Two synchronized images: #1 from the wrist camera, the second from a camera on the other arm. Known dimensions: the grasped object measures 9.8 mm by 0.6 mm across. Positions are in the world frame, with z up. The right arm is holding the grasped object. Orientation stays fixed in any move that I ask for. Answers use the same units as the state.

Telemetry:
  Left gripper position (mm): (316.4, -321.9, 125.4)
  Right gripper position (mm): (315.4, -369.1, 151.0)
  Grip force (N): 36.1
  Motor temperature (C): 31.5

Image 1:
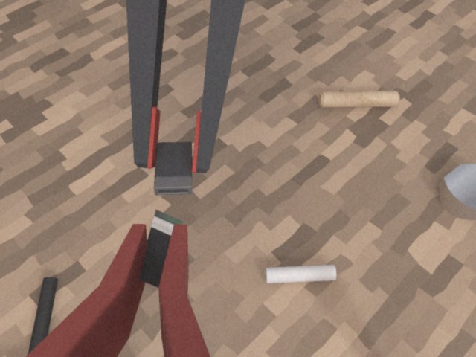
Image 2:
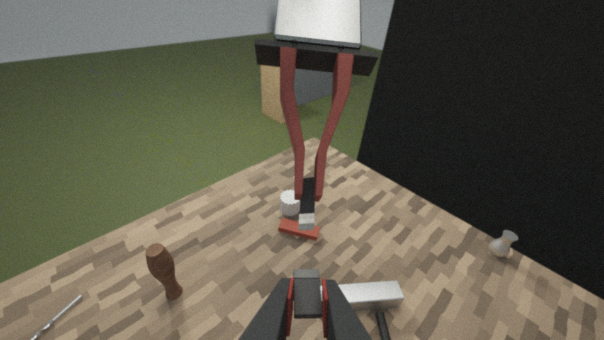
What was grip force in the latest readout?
36.1 N

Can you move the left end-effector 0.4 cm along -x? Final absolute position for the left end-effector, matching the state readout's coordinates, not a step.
(312.4, -321.9, 125.4)
